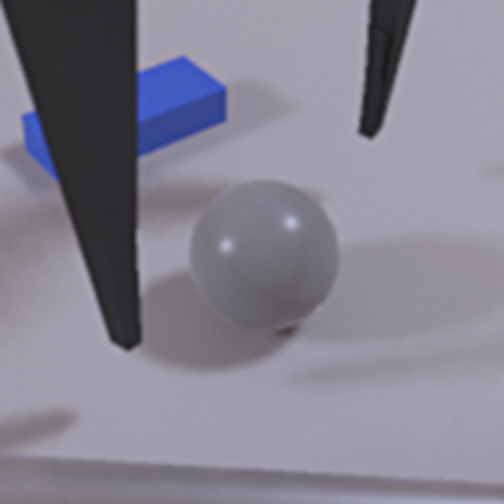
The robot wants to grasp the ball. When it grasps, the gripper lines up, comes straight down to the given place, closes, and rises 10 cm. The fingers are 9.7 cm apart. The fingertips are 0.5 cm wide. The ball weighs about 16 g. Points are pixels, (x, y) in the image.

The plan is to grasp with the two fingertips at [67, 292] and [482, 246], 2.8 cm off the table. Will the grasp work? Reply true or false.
false
